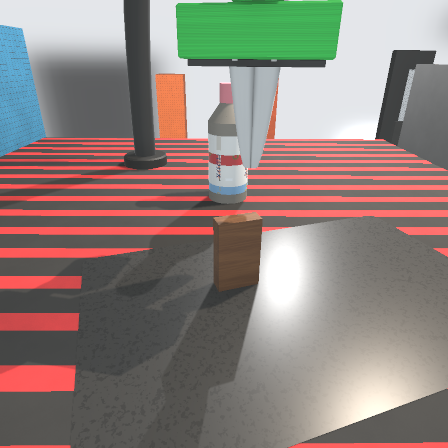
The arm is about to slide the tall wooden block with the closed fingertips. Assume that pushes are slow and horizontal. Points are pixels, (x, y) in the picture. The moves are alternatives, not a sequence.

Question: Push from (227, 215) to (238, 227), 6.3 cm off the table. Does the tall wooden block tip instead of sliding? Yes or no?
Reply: Yes

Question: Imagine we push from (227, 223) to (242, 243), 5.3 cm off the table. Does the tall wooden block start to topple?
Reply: Yes
